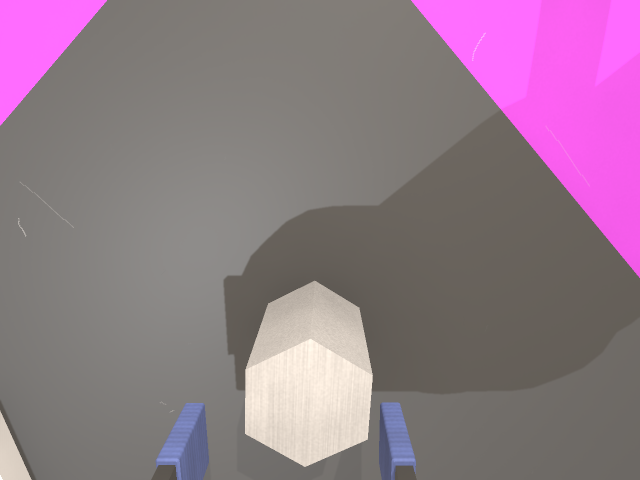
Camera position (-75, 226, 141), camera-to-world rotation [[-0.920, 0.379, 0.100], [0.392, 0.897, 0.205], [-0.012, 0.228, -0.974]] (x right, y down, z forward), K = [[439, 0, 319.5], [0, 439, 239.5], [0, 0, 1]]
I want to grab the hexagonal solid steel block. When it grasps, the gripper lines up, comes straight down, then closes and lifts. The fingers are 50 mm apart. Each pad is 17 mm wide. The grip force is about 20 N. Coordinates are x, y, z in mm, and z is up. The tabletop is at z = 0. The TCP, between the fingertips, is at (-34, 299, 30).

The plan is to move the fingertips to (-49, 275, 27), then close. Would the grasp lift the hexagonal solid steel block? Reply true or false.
true

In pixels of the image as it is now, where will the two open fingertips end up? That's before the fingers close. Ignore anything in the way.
(221, 337) and (397, 337)

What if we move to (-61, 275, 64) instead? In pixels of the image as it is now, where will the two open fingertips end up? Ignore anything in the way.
(229, 398) and (483, 398)
